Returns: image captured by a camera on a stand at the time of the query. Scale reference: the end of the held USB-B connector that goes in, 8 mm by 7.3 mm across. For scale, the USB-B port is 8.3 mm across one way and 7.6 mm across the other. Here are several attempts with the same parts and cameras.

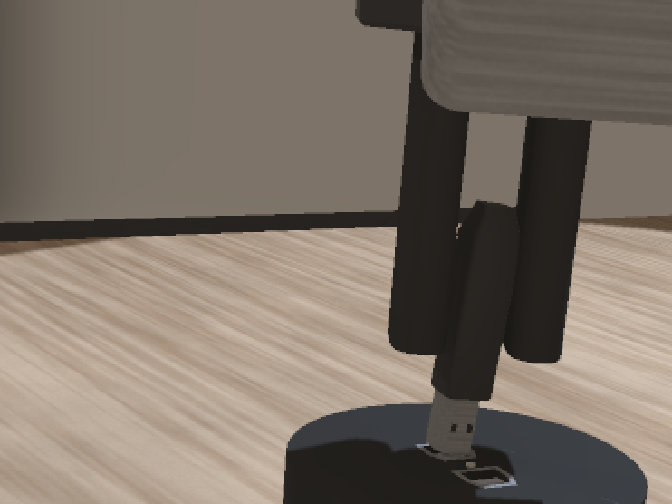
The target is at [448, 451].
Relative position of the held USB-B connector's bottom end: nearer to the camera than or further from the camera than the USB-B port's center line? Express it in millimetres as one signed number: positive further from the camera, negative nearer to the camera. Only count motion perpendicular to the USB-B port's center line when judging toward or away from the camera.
0.0

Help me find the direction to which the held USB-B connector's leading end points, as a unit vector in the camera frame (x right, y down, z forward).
[-0.18, 0.94, 0.28]

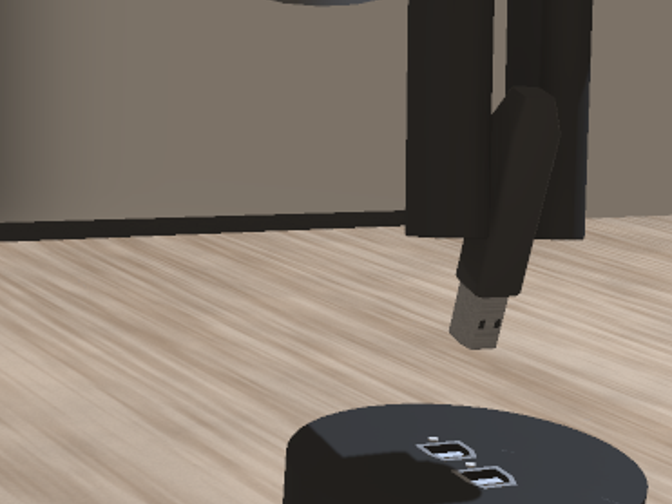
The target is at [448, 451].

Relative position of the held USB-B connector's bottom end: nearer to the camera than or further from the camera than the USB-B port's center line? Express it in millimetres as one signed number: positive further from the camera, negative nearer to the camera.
-2.6

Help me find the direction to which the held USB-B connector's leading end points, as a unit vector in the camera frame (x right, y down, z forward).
[-0.21, 0.84, 0.49]

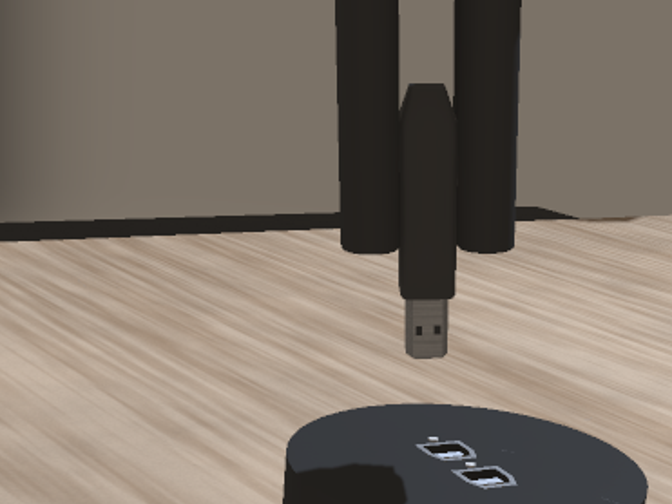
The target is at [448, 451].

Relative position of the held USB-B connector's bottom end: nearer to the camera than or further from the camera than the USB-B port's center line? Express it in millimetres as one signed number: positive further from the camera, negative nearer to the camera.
-7.8

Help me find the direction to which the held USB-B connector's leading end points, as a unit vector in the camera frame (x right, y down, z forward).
[-0.02, 0.93, 0.38]

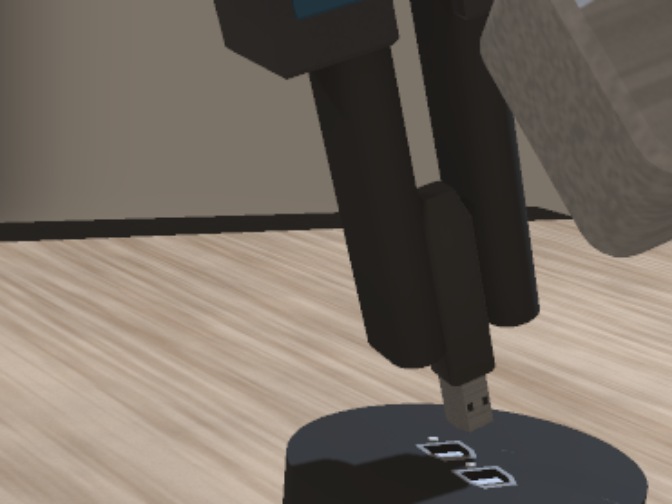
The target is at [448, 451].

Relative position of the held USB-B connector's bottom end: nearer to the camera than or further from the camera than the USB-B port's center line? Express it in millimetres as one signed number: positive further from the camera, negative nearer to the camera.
-1.0

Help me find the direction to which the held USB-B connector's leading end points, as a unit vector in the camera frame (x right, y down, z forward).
[0.14, 0.82, 0.55]

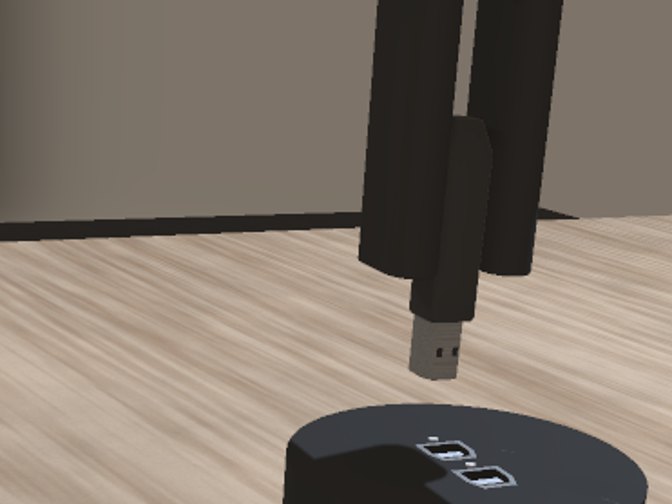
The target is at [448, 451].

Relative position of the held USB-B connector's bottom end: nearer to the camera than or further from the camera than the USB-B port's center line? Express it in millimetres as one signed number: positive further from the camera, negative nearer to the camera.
-1.8

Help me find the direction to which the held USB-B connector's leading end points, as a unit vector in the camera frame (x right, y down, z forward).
[-0.12, 0.94, 0.31]

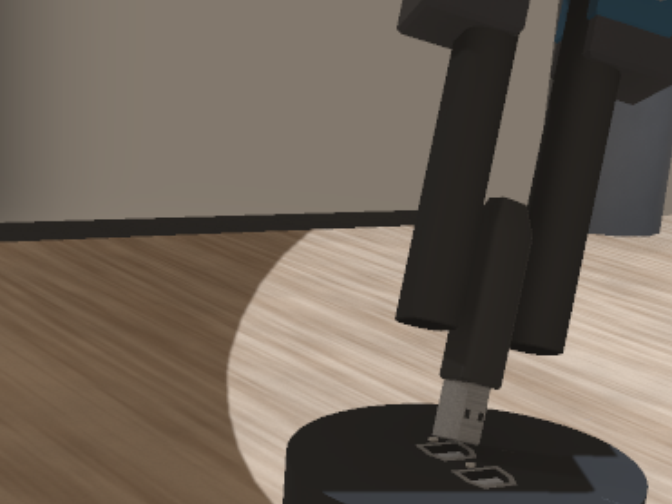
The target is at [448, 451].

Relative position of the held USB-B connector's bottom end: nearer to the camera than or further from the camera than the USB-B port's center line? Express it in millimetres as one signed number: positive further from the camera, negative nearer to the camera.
+1.2

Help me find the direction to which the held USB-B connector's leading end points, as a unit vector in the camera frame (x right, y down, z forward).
[-0.20, 0.98, -0.03]

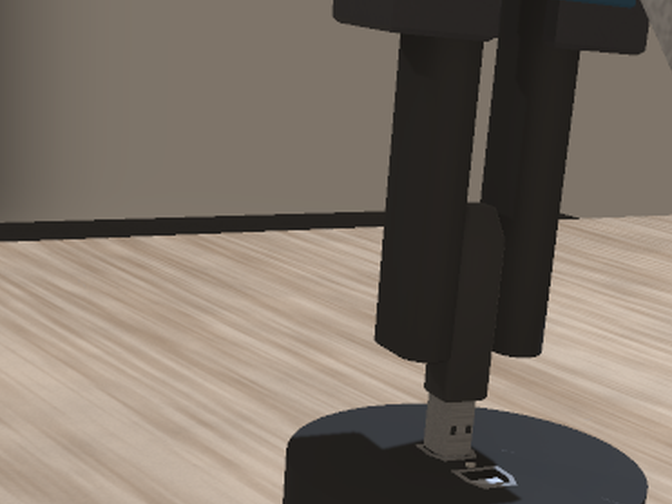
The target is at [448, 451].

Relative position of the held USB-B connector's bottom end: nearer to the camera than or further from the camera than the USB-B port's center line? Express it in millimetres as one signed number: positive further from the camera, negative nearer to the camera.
0.0

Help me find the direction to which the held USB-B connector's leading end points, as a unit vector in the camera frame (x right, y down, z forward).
[-0.11, 0.94, 0.31]
